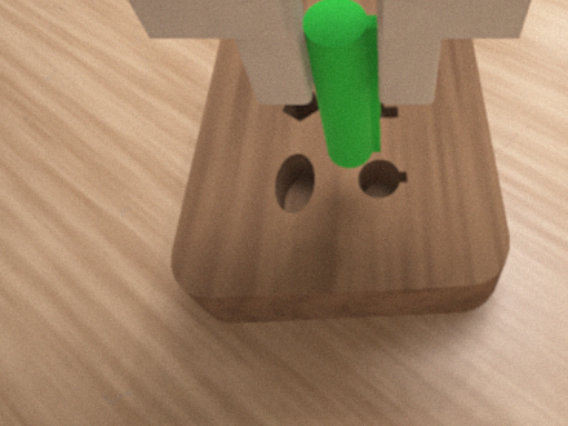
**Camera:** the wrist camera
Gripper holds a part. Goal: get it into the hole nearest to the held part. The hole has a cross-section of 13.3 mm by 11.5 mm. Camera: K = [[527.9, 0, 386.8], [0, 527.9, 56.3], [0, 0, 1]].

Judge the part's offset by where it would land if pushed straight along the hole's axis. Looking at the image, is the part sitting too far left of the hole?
Yes

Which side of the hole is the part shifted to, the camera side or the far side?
The camera side, 1 mm.

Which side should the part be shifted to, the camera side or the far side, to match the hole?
The far side, 1 mm.

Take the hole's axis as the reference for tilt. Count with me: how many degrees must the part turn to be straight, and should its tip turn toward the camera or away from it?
4 degrees, toward the camera.
